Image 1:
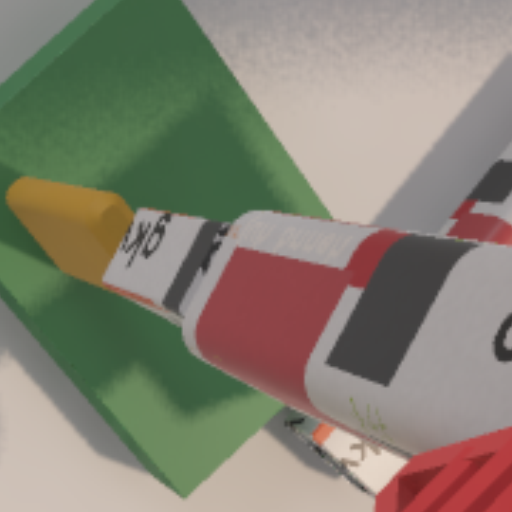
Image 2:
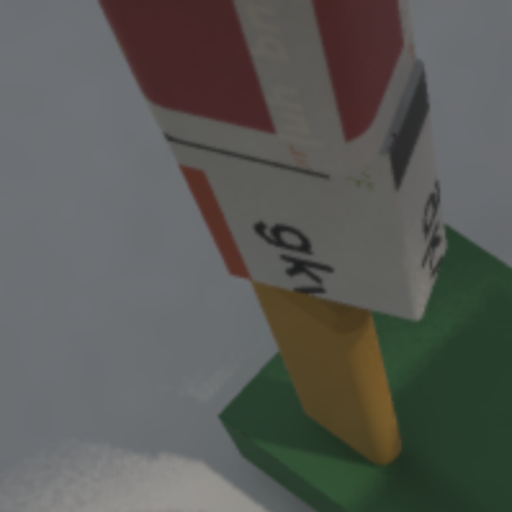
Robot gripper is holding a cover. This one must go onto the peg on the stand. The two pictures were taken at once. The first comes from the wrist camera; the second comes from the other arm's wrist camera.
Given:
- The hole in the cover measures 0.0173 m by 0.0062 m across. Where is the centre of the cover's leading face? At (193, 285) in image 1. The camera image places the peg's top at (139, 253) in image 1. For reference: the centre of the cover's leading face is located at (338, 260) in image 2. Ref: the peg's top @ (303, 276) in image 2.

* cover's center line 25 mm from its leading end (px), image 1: (295, 317)
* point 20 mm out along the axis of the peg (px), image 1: (211, 275)
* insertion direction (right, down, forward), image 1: [-0.29, -0.23, 0.93]
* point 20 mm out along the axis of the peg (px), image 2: (258, 140)
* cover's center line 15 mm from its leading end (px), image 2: (306, 152)
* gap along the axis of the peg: 6 mm
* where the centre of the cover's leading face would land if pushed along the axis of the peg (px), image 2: (347, 294)
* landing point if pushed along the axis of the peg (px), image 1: (172, 278)
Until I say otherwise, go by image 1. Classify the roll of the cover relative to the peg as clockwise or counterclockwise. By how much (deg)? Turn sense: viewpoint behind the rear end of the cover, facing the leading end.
21 degrees counterclockwise
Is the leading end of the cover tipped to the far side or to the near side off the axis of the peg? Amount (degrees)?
1 degree to the far side
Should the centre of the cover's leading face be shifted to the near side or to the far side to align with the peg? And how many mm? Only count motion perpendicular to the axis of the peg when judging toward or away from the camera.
5 mm to the near side
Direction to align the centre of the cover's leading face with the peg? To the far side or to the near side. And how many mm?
5 mm to the near side
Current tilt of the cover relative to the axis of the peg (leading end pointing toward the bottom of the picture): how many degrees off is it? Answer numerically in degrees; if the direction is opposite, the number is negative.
0
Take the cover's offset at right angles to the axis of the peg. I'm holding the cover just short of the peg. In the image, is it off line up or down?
down
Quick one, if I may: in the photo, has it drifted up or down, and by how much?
Down, 2 mm
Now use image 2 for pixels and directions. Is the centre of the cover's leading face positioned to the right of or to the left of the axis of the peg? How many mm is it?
4 mm right
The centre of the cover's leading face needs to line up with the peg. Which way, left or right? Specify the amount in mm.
4 mm left
